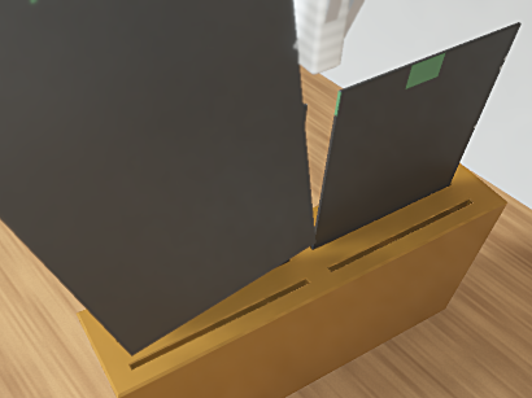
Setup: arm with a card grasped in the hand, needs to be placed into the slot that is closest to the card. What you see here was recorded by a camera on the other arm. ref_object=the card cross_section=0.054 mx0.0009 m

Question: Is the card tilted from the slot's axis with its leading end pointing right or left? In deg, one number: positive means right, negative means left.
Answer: 10
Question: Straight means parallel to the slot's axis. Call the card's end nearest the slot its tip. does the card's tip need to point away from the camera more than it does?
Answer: no
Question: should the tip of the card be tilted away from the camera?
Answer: no
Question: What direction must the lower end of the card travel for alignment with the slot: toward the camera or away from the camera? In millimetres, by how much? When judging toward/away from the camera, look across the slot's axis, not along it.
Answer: Away, 1.2 mm
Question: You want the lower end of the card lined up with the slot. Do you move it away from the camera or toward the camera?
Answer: Away
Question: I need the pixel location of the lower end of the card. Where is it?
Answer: [224, 297]
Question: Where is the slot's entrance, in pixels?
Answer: [223, 321]
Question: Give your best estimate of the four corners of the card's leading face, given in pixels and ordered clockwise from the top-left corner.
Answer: [135, 351], [309, 243], [311, 246], [136, 353]
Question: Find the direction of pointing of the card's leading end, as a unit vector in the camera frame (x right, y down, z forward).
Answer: [0.19, 0.45, 0.87]
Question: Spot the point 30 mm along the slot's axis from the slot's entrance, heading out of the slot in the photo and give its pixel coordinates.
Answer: [220, 249]
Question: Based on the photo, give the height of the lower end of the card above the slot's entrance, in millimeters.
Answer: 12.7 mm
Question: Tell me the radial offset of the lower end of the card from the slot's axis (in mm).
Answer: 1.3 mm
